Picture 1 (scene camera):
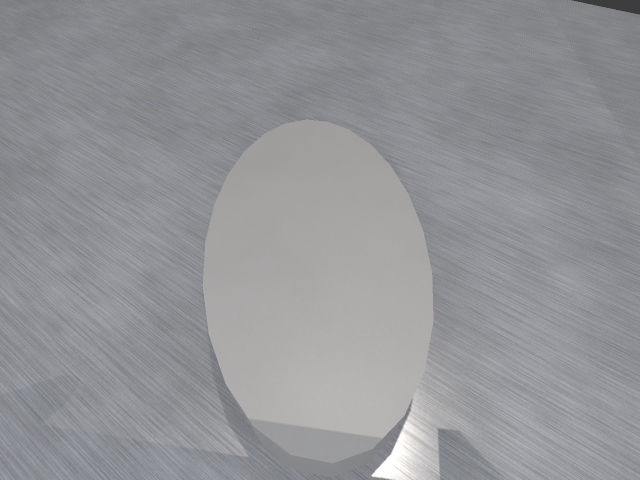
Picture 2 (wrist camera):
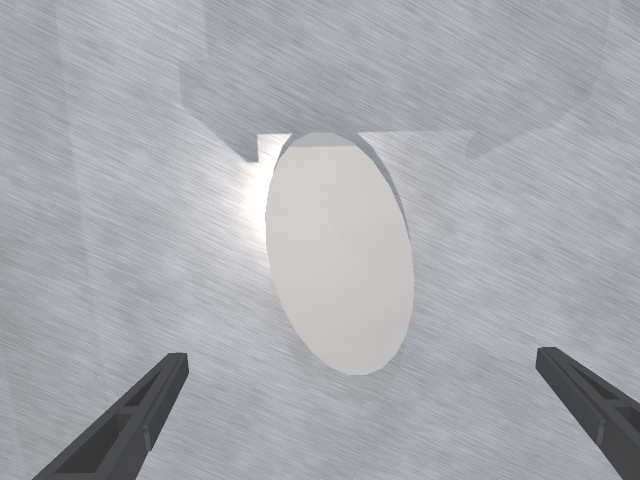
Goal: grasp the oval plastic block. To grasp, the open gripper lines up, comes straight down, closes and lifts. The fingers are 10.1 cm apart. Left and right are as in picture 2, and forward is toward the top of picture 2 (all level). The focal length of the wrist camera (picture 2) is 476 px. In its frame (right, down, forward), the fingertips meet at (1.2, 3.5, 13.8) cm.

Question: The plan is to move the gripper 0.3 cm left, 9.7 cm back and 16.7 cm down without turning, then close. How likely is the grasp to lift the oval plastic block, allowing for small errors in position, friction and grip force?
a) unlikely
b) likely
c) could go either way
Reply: a
